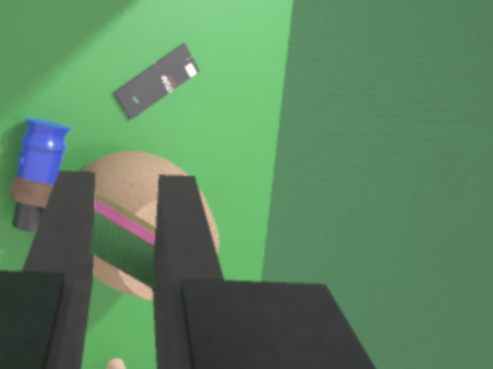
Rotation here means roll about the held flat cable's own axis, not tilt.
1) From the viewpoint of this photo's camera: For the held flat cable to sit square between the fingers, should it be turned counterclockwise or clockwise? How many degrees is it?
31.1° counterclockwise
